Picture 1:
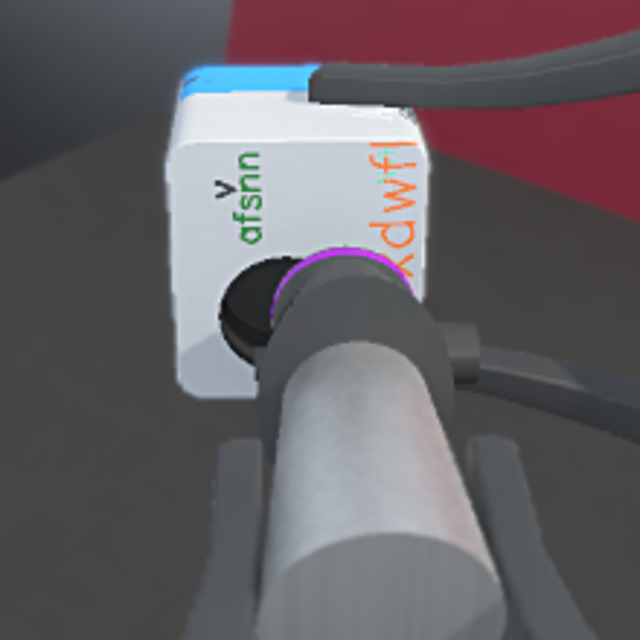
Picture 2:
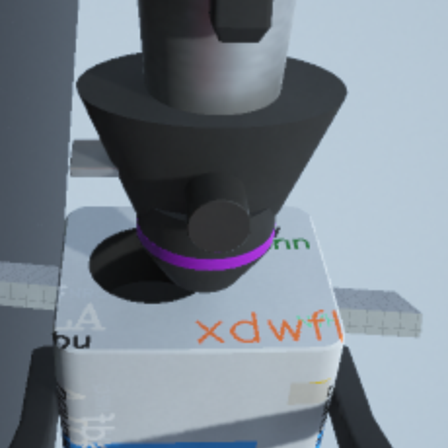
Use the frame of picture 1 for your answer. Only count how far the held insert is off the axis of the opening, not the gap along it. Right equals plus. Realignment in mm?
-7.3 mm
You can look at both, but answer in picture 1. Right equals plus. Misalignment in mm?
7.3 mm
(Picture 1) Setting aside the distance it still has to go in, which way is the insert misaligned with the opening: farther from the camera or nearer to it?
Nearer
